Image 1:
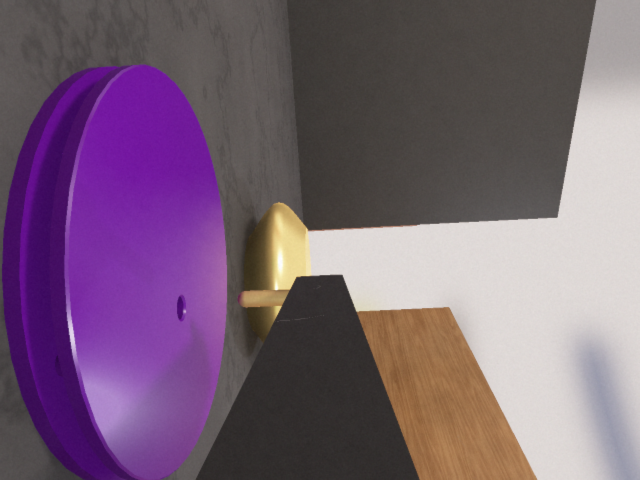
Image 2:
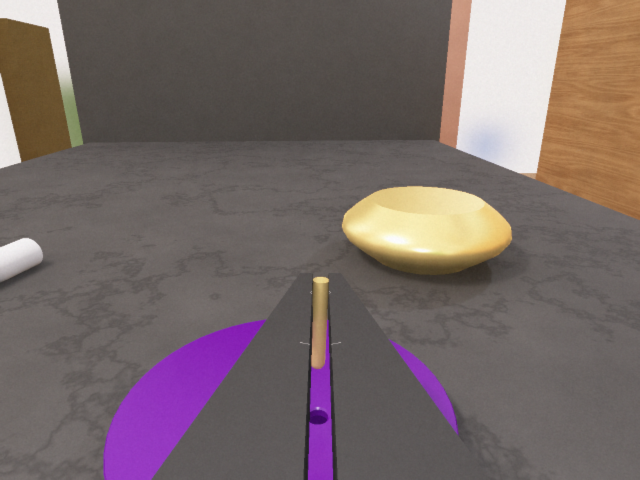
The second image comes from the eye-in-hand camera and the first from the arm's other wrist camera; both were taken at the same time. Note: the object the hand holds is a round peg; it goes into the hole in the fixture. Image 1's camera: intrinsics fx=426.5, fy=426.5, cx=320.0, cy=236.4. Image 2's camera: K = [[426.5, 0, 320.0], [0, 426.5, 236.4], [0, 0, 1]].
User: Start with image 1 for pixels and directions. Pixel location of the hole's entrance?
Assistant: (181, 307)

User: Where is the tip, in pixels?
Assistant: (237, 299)

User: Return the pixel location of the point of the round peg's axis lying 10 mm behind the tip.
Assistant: (273, 298)

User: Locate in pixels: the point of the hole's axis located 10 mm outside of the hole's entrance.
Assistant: (218, 306)

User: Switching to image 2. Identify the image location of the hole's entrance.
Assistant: (317, 415)

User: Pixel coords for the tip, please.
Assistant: (317, 367)

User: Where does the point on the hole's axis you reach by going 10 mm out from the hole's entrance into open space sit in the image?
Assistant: (317, 388)

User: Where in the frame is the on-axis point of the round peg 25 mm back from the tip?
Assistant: (320, 289)

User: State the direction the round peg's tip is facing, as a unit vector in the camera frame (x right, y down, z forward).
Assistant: [-0.04, 0.96, 0.28]

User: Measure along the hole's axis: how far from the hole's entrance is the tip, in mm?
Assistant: 14.8 mm

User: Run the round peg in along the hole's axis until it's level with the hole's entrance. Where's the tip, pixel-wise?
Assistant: (317, 408)

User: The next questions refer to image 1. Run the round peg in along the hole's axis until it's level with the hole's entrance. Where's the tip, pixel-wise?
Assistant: (184, 301)

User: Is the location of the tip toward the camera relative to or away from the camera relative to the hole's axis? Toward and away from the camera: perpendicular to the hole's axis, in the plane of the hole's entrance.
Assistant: Away

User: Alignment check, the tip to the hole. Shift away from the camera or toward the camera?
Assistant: Toward

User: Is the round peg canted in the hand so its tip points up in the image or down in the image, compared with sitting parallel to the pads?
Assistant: Up

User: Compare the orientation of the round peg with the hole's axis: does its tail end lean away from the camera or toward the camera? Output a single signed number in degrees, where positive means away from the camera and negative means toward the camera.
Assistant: 3.9

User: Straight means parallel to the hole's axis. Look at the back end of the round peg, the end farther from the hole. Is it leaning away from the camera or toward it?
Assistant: Away
